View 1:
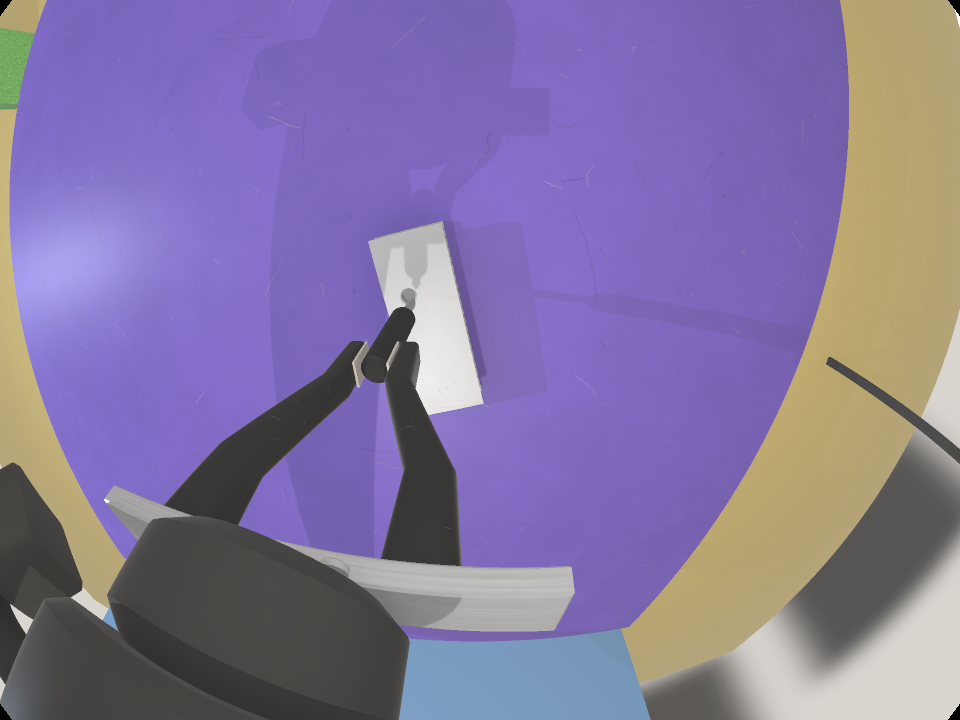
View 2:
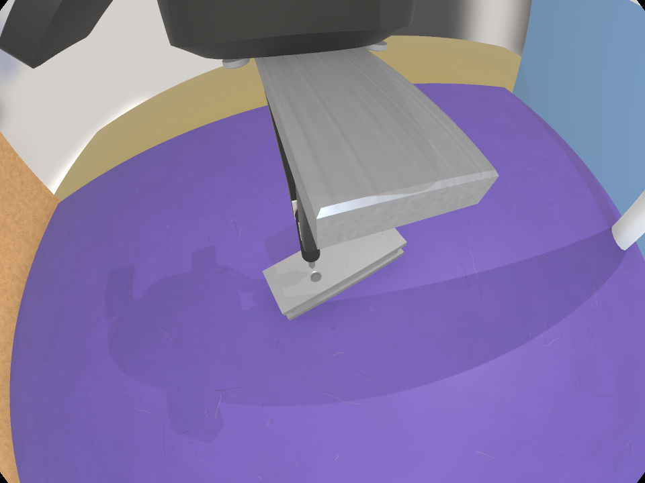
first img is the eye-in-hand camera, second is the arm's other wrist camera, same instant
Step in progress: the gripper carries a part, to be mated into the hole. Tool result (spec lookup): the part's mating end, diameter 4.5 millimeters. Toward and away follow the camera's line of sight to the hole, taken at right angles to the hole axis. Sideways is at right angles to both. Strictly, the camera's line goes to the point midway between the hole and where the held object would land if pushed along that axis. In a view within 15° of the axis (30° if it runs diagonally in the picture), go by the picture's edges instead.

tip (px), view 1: (413, 298)
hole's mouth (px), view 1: (408, 296)
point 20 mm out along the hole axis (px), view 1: (403, 306)
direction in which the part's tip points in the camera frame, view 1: [0.04, -0.51, 0.86]
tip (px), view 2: (312, 268)
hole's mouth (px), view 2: (315, 276)
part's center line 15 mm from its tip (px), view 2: (311, 260)
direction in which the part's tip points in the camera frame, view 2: [0.00, 0.47, 0.88]
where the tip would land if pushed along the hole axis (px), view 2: (313, 272)
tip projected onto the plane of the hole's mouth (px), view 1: (415, 295)
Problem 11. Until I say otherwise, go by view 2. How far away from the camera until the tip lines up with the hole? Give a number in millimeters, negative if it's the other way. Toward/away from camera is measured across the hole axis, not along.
-3.6
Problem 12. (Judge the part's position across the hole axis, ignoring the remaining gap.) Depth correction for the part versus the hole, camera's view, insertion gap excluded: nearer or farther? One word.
nearer
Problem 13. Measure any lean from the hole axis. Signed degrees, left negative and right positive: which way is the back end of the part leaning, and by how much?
+5.9°
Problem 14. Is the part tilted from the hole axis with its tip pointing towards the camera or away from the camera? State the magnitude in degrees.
6.5° away
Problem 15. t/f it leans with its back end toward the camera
true
